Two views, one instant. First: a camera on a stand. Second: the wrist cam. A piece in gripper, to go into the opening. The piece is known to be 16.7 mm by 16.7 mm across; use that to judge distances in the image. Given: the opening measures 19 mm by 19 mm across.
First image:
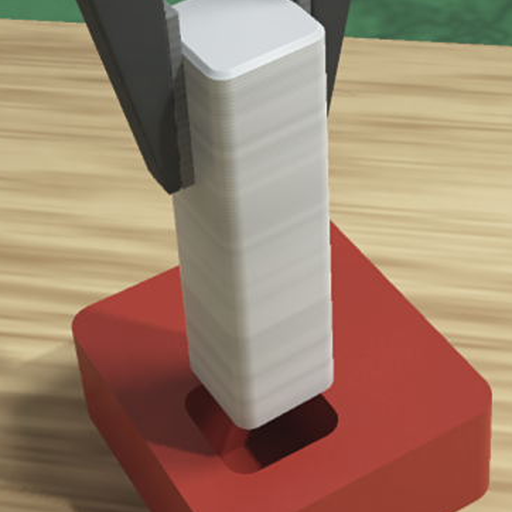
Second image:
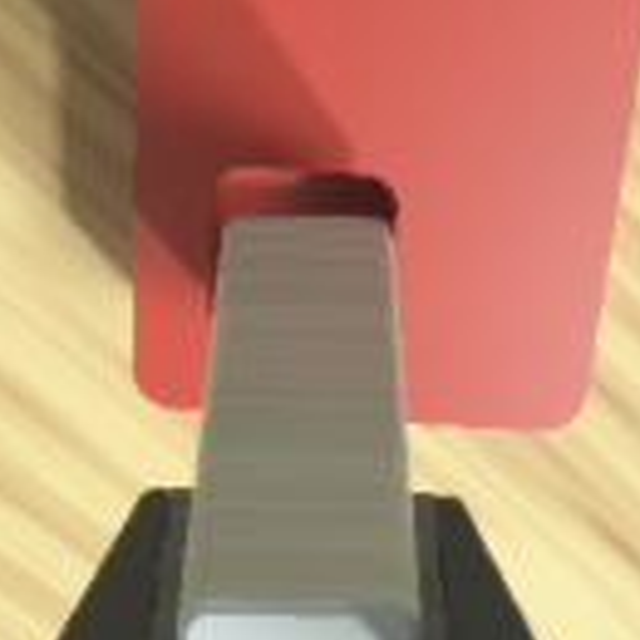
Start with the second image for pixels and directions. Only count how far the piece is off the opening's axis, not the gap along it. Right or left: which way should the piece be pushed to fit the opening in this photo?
It should be pushed to the left.
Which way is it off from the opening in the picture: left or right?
Right
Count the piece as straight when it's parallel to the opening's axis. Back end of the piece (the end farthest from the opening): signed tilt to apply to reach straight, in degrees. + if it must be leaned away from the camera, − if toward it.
-2°
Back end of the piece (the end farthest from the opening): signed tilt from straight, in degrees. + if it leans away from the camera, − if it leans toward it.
2°
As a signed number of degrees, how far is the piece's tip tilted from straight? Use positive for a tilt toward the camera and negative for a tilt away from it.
+2°
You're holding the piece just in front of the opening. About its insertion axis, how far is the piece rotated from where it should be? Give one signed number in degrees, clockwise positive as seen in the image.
-2°
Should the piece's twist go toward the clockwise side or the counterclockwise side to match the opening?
clockwise
